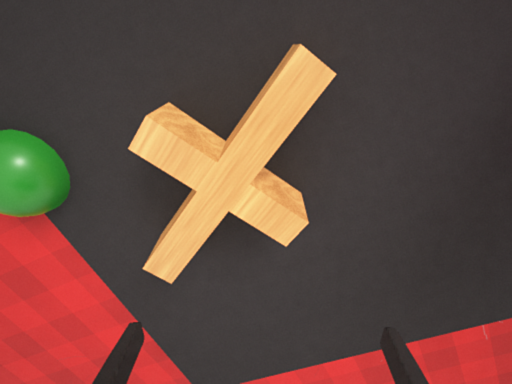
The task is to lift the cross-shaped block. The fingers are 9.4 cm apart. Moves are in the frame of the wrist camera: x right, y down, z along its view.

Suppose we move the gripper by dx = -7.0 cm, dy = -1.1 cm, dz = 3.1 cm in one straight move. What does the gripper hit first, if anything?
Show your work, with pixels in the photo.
Path of the gripper's tip: (261, 332) to (119, 281)
Height above the table: 6.7 cm to 3.7 cm
Nothing is in the way.
Answer: Nothing

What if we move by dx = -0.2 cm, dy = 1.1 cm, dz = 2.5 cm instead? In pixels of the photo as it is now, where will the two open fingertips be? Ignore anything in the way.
(159, 328) and (355, 332)

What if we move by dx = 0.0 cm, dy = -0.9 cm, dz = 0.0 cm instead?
(143, 306) and (381, 311)

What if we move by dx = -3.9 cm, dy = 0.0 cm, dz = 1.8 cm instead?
(73, 312) and (279, 316)

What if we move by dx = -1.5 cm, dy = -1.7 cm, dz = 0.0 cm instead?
(105, 287) and (343, 291)

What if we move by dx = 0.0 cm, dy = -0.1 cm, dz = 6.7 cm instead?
(184, 278) and (335, 280)

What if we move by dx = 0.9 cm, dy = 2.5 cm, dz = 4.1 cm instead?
(188, 341) and (365, 345)

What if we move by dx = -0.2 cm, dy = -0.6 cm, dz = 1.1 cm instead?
(149, 303) and (366, 307)
